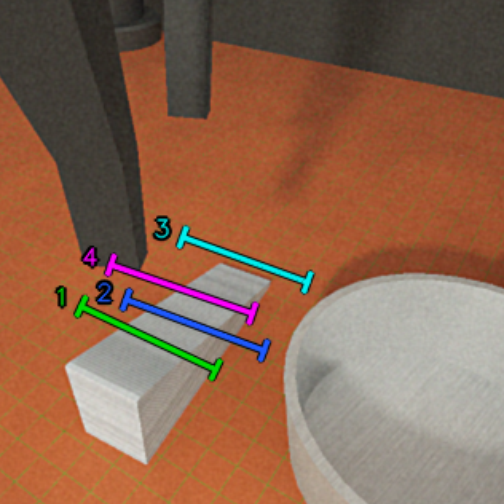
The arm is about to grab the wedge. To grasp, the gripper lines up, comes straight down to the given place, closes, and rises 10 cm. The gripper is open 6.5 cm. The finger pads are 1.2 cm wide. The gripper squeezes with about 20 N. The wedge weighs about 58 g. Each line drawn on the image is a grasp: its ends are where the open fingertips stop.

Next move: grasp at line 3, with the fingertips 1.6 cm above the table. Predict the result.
The fingers miss it, and close on air.
